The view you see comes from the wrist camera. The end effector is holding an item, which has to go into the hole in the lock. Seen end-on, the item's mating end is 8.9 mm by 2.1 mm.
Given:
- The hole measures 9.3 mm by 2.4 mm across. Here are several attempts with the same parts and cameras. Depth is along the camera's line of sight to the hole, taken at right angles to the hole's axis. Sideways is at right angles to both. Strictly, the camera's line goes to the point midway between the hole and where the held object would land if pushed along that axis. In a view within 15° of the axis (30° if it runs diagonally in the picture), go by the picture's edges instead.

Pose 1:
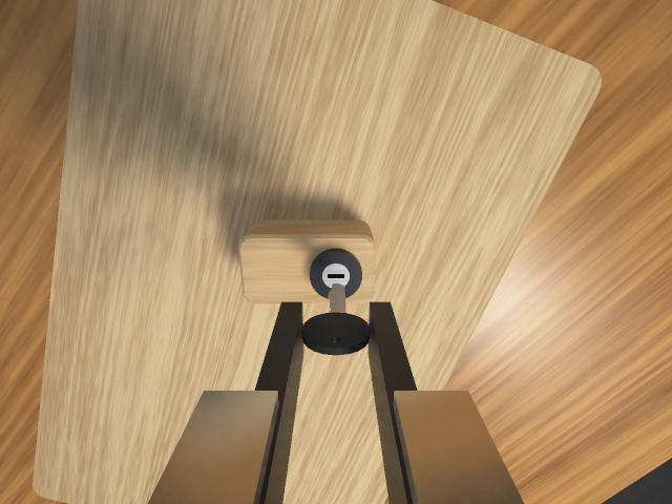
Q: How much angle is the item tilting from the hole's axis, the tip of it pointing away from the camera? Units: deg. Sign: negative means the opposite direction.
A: 0
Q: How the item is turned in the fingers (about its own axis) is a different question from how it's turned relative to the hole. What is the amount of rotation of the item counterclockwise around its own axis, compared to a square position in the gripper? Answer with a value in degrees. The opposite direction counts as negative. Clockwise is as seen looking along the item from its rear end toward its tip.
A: 0
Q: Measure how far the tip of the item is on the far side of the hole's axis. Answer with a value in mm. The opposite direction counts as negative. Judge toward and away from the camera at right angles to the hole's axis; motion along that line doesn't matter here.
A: 0.0
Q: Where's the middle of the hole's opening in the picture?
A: (335, 276)
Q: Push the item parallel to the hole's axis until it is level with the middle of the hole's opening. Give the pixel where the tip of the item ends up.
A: (335, 276)
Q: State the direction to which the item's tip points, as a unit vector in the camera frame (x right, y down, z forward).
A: [0.00, -0.33, 0.95]

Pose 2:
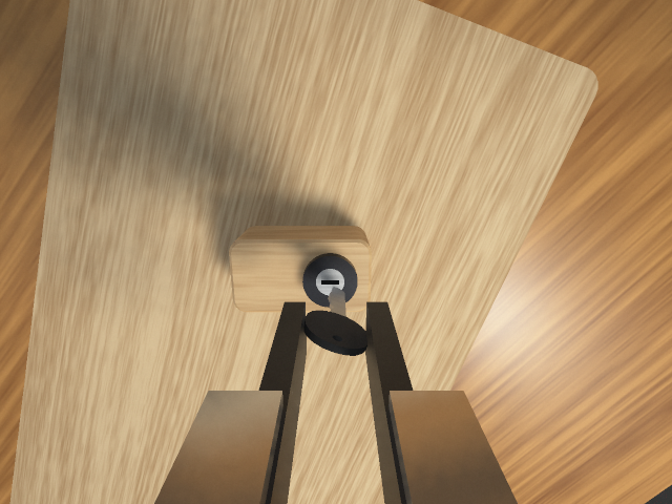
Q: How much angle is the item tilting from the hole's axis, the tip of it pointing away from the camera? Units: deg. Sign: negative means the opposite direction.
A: 0
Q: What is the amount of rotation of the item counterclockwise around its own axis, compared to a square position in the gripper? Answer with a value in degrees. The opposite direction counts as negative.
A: -19
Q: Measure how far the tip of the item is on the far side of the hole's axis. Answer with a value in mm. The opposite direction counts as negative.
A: 2.4
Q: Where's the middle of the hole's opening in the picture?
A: (330, 282)
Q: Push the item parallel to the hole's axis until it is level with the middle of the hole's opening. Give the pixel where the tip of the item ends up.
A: (335, 286)
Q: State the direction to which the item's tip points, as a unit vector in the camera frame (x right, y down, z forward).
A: [0.00, -0.28, 0.96]

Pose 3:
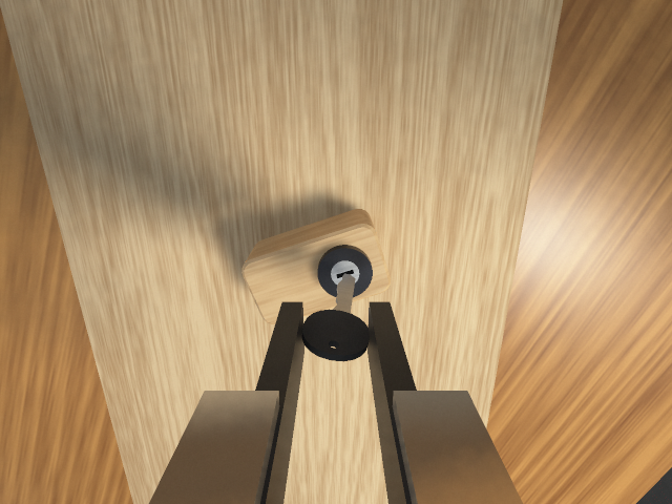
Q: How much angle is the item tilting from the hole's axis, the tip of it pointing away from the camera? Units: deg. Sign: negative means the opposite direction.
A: -6
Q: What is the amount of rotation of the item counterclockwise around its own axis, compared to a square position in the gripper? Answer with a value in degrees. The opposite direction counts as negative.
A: -8
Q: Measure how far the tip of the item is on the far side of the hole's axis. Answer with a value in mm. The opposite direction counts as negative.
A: -1.3
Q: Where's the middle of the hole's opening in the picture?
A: (345, 274)
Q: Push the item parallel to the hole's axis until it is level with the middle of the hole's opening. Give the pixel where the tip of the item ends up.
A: (346, 271)
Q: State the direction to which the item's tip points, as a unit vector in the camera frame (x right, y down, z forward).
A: [0.12, -0.45, 0.88]

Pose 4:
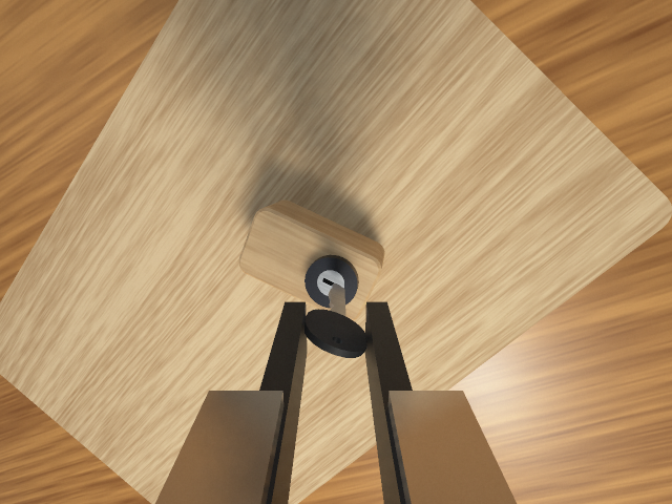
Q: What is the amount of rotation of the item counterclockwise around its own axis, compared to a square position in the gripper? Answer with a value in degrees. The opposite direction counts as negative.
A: -22
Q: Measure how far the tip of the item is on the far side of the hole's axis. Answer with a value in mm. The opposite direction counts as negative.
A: -3.1
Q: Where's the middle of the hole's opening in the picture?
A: (330, 283)
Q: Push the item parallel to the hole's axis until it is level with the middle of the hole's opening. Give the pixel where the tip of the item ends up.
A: (337, 281)
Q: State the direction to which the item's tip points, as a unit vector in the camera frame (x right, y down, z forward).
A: [0.00, -0.33, 0.95]

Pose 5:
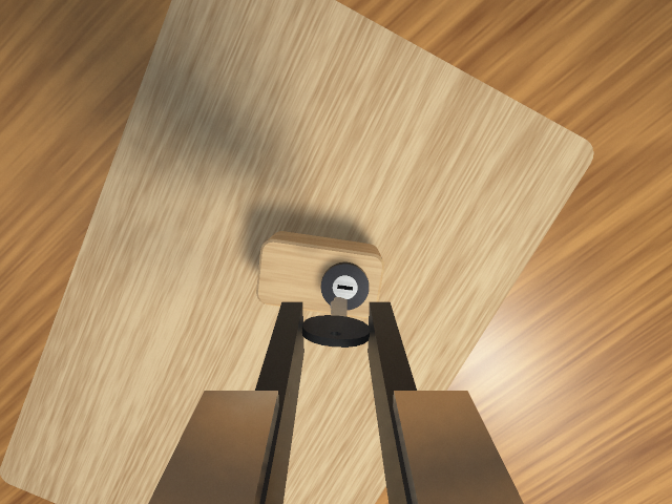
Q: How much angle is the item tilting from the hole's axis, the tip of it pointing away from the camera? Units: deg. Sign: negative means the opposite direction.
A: 3
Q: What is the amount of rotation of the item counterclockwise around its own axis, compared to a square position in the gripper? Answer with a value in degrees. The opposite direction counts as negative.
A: -4
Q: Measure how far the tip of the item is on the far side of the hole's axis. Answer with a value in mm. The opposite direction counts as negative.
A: -2.6
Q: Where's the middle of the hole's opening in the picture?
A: (345, 287)
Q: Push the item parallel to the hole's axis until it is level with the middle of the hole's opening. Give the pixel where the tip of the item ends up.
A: (338, 283)
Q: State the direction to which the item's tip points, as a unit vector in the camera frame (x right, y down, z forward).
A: [0.03, -0.15, 0.99]

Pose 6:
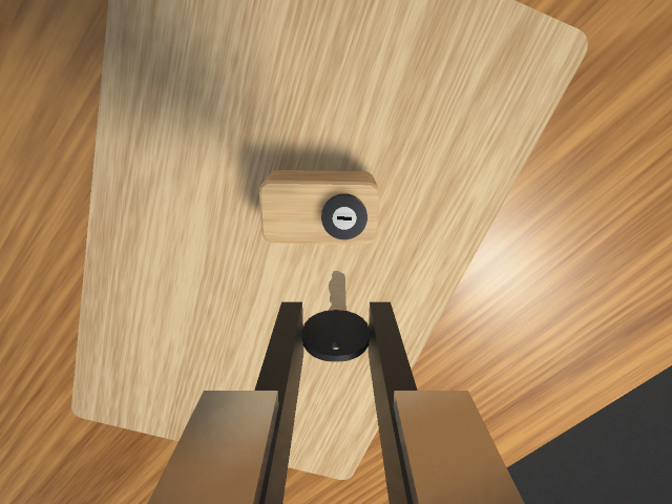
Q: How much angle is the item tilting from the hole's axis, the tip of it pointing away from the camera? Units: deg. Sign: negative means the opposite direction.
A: -6
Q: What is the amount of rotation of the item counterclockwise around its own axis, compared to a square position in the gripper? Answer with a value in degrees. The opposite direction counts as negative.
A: 0
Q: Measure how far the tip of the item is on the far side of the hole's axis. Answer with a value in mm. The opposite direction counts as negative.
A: 11.2
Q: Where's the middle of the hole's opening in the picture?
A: (344, 218)
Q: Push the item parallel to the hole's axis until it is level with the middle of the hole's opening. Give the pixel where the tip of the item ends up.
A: (336, 235)
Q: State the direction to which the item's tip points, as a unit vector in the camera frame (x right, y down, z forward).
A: [0.00, -0.49, 0.87]

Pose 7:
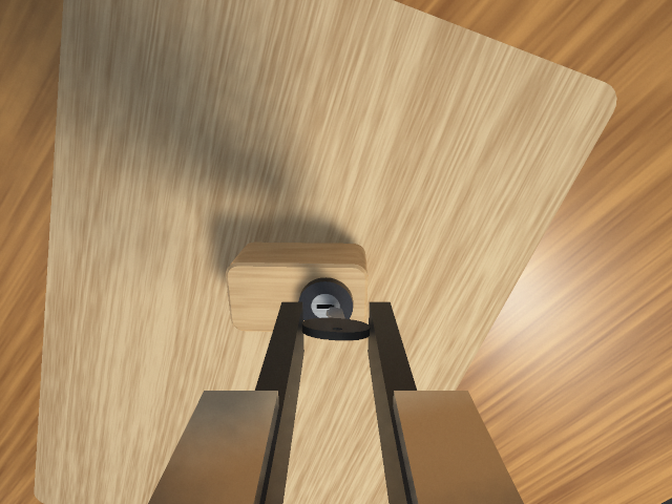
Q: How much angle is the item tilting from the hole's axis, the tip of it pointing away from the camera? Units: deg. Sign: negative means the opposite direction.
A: 20
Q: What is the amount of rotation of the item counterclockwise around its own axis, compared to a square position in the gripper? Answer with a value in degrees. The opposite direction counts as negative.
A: -3
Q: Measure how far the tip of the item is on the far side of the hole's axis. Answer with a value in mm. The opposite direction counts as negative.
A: 0.4
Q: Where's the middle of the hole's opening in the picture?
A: (325, 306)
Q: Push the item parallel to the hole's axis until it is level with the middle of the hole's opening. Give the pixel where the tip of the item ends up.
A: (333, 308)
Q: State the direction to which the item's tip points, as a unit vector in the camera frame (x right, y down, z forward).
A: [-0.03, -0.01, 1.00]

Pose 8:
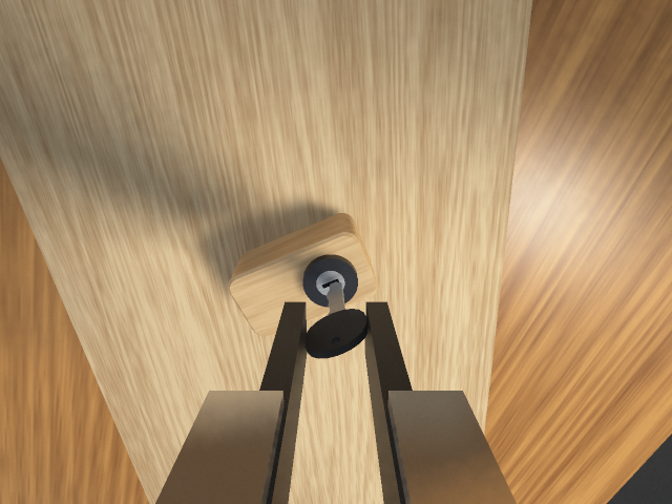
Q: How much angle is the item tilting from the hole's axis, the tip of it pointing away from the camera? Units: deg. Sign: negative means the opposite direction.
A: 4
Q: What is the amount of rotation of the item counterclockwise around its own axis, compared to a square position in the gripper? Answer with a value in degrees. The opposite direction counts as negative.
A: 22
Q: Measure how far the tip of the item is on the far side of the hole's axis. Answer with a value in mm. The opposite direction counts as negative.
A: -0.6
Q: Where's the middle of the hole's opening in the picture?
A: (330, 283)
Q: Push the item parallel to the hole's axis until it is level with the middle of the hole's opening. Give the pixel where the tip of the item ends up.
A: (333, 282)
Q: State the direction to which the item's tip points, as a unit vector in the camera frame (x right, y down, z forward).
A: [-0.03, -0.33, 0.94]
